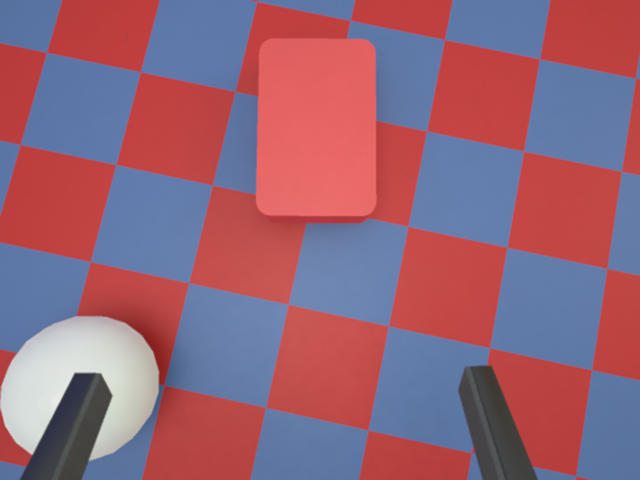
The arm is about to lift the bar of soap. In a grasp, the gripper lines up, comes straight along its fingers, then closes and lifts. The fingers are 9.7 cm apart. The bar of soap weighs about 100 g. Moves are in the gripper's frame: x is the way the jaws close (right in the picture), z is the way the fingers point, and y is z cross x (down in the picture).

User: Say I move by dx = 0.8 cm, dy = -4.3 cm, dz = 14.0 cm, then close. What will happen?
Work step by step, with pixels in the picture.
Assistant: Open fingertips: (204, 57) and (419, 53)
Their height above the table: 4.4 cm
Way in: clear.
Between the pads: nothing. They close 2.0 cm to the side of it.
Answer: The fingers miss it, and close on air.

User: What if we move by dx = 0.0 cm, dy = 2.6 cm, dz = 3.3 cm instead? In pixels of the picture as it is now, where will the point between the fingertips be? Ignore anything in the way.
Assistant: (293, 345)

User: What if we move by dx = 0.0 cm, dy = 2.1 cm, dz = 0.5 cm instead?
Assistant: (289, 407)
